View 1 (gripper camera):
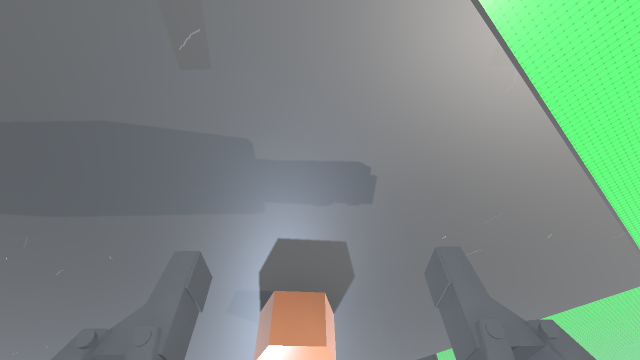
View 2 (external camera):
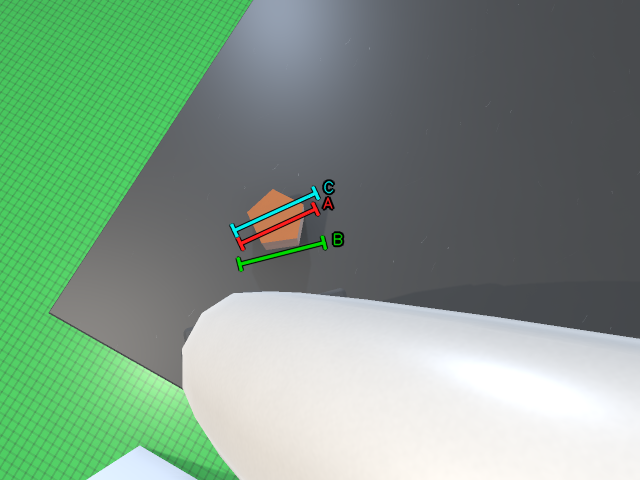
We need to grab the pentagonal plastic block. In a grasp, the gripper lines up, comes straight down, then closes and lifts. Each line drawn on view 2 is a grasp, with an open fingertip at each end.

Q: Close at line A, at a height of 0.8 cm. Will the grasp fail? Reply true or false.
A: false

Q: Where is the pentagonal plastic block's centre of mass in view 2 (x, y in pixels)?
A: (278, 221)
